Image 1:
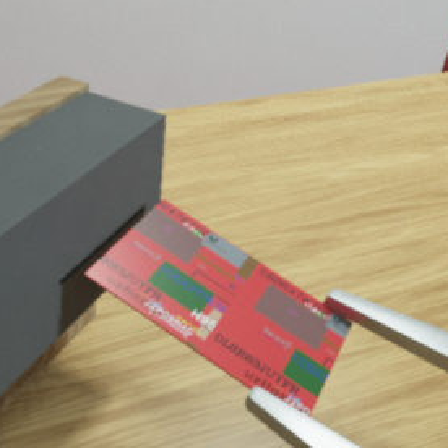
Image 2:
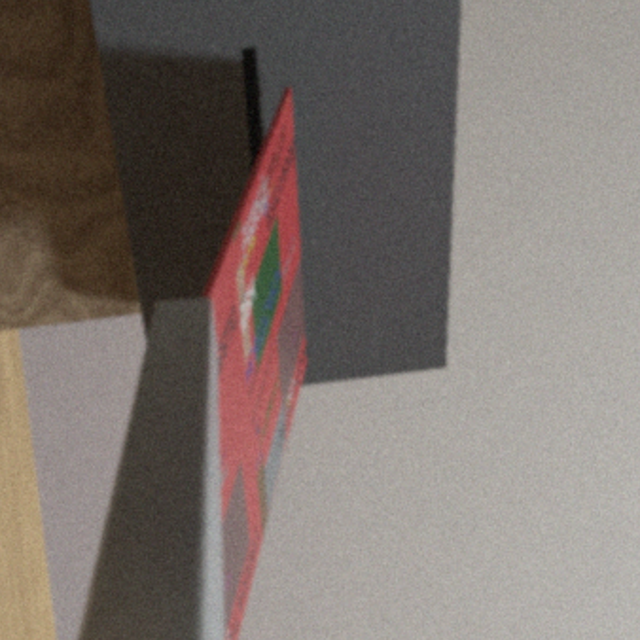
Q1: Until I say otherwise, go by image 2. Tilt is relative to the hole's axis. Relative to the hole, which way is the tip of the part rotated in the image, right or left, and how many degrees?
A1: Right, 17 degrees

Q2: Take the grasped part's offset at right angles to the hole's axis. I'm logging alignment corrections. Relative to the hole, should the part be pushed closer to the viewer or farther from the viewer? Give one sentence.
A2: It should be pushed closer to the viewer.

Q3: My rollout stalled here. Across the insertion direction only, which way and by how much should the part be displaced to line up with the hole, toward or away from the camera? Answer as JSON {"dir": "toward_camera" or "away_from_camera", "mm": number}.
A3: {"dir": "toward_camera", "mm": 4}

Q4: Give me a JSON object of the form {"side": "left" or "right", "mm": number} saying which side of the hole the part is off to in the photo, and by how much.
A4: {"side": "right", "mm": 5}
